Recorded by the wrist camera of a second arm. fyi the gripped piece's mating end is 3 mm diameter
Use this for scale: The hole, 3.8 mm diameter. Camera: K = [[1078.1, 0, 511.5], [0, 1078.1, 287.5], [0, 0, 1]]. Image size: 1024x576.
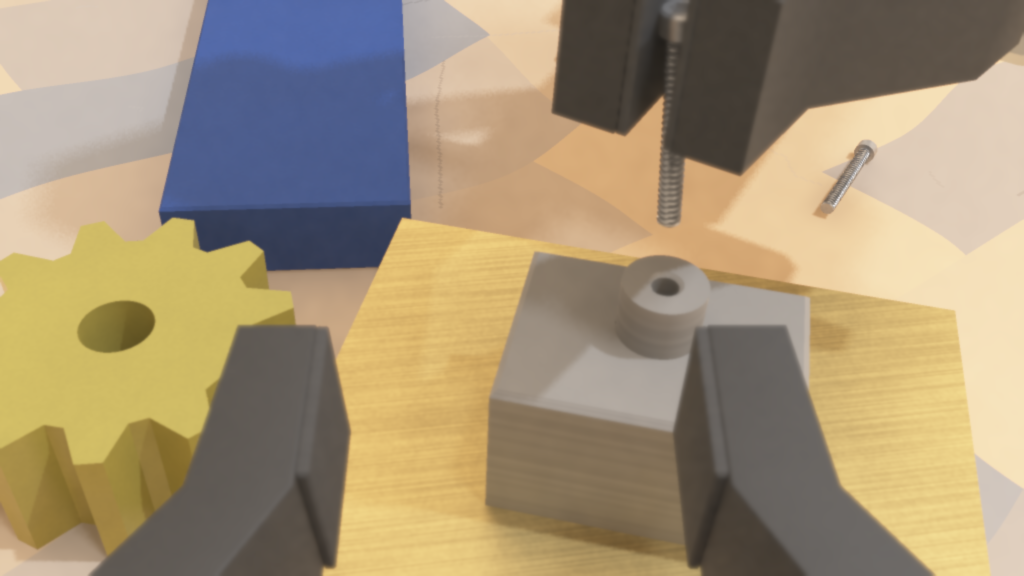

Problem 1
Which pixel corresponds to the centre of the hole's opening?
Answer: (665, 283)
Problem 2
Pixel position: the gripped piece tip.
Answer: (668, 221)
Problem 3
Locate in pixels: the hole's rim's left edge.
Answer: (651, 281)
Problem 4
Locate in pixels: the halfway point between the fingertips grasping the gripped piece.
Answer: (656, 63)
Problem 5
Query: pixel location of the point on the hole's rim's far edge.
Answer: (667, 274)
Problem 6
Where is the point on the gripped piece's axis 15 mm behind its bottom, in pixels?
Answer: (675, 113)
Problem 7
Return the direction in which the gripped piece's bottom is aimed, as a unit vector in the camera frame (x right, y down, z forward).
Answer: [0.04, 0.77, 0.64]
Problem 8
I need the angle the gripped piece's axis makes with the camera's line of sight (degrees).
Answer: 54
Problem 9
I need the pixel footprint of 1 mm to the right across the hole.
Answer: 7.7
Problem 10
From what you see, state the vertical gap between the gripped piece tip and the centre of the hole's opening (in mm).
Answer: 13
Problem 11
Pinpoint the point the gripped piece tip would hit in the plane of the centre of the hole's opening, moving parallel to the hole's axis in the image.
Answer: (654, 300)
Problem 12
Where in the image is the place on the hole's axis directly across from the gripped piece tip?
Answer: (680, 205)
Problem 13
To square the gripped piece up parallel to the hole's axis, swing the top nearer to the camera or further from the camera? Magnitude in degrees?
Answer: 2 degrees nearer
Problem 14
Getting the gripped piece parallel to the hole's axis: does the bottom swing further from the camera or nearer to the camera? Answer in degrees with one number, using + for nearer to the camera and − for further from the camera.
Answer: -2
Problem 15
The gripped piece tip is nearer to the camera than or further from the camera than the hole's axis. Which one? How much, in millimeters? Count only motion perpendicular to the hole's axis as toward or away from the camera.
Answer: 4 mm nearer
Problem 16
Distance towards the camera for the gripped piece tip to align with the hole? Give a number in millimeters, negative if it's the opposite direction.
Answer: -4
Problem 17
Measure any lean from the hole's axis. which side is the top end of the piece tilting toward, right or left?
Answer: left
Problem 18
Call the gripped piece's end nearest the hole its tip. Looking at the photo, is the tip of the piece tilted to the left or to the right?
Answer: To the right.
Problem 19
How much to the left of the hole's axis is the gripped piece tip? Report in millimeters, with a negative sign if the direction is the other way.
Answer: +1
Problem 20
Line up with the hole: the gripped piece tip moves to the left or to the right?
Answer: Right
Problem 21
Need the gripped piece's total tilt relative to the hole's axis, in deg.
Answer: 5
